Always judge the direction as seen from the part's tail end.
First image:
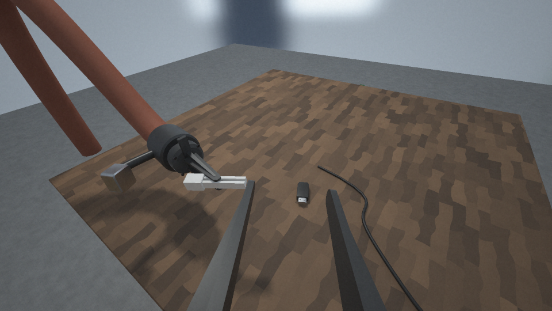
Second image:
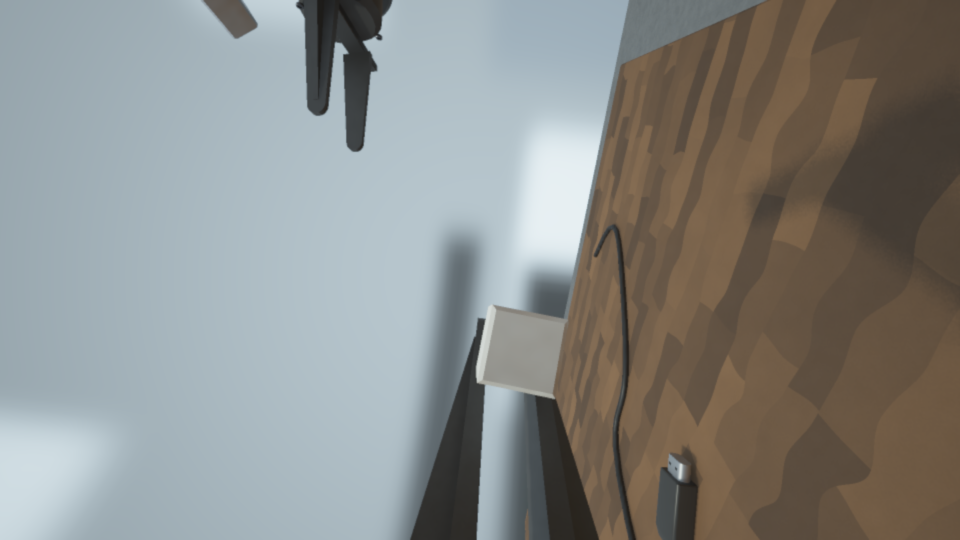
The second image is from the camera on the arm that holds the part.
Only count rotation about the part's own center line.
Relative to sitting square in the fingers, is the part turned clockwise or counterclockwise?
clockwise
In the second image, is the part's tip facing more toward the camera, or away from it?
away
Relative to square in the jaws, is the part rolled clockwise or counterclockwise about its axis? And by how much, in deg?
clockwise, 5 deg
